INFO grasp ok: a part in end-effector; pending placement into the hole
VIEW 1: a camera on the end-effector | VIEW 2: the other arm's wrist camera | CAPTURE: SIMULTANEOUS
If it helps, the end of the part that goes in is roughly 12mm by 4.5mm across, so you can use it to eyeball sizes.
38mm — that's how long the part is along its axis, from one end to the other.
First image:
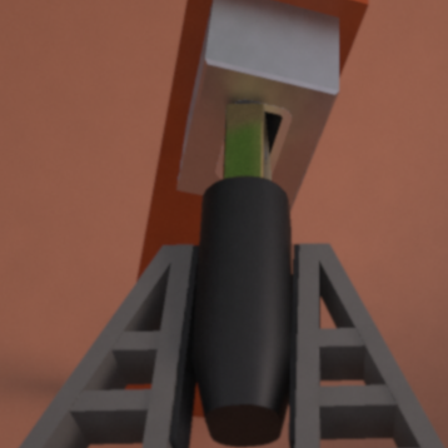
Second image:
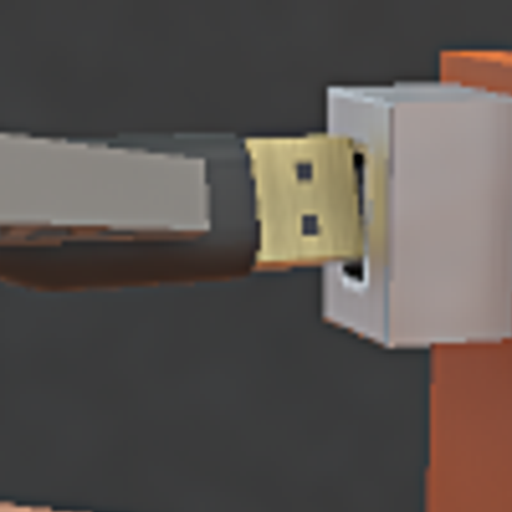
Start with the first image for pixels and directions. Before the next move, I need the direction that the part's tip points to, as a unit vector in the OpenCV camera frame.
[-0.07, -0.82, 0.57]
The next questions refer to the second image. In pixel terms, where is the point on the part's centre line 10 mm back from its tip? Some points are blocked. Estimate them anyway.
(257, 204)
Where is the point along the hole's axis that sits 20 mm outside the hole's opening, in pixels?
(164, 226)
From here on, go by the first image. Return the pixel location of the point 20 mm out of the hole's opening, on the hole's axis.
(241, 275)
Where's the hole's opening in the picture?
(252, 145)
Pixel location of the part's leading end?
(249, 138)
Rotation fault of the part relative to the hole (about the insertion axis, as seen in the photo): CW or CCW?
CCW
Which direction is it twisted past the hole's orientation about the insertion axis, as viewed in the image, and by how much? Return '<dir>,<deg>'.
counterclockwise,17
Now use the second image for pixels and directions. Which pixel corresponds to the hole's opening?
(355, 216)
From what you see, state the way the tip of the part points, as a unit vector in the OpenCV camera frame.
[0.91, -0.13, 0.39]
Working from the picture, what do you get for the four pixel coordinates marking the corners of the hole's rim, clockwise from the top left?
(346, 148), (366, 154), (364, 283), (343, 275)
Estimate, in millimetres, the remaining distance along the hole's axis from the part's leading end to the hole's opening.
0.3 mm
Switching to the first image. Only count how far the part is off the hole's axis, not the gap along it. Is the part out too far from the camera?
No
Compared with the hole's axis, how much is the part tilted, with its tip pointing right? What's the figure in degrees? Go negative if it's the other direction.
-3
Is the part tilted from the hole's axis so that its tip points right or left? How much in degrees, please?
left, 3°
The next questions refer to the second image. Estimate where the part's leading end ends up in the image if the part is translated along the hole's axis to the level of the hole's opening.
(352, 199)
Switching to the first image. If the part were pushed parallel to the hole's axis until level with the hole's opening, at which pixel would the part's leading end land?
(249, 136)
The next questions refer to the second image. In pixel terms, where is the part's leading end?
(349, 199)
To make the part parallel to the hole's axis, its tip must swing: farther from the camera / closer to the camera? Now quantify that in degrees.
closer, 3°
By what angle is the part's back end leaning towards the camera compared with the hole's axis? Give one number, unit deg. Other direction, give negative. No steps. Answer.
3
